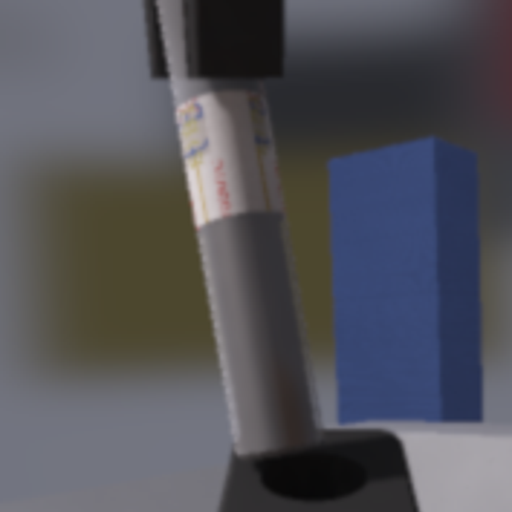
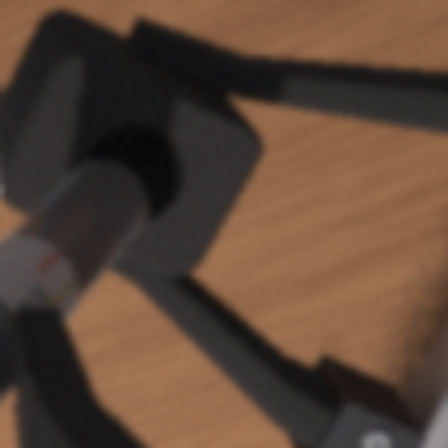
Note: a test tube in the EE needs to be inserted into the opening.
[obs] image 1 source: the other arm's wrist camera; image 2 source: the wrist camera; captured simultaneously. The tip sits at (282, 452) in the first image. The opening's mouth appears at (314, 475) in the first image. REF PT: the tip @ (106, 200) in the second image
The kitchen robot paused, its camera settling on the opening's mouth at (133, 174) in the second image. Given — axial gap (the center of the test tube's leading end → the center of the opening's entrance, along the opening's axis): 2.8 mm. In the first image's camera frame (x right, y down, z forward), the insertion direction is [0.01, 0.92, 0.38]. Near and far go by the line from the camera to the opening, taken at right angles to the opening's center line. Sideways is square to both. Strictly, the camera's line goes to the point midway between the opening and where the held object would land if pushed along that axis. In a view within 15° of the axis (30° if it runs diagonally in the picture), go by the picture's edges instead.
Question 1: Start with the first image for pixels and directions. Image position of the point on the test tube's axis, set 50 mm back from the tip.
(228, 148)

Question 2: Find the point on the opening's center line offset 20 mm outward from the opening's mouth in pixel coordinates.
(313, 357)

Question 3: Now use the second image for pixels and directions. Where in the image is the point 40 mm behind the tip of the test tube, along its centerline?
(21, 292)

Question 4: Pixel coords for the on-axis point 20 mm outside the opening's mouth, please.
(153, 218)

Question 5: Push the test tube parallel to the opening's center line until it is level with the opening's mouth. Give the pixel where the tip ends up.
(104, 194)

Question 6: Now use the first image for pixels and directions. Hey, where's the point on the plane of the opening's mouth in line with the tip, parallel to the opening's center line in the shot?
(282, 468)

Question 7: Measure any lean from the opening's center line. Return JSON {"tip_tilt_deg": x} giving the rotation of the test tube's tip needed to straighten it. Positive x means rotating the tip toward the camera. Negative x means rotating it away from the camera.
{"tip_tilt_deg": -22.3}

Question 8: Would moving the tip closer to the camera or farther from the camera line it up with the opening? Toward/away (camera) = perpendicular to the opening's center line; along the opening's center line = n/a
Closer

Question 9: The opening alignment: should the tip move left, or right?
Right

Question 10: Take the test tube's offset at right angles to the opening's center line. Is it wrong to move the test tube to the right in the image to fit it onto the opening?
No

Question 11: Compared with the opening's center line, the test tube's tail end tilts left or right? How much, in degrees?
Left, 8.8°

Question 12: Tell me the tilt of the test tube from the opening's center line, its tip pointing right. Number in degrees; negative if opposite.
8.8

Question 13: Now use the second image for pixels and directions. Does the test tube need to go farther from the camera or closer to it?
Closer to the camera, by 1.3 mm.

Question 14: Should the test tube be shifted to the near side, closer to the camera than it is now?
Yes
